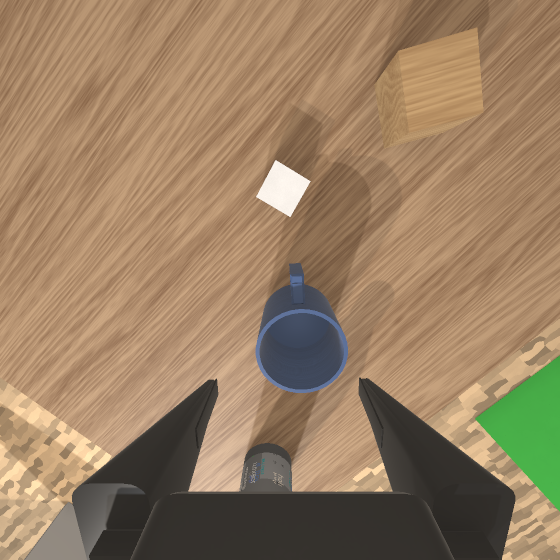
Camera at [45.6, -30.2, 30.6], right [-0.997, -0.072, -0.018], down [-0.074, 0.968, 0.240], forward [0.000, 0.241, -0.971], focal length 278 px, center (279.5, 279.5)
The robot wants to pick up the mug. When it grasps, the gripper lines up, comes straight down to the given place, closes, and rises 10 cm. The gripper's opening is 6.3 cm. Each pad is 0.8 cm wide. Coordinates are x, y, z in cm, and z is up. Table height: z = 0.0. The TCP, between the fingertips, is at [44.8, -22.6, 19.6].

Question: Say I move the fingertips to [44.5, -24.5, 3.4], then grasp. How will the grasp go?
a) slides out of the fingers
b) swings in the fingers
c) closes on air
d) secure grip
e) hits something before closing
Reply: d

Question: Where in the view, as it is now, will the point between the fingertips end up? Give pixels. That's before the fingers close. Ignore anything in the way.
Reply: [291, 270]

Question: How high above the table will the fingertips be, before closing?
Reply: 3.4 cm
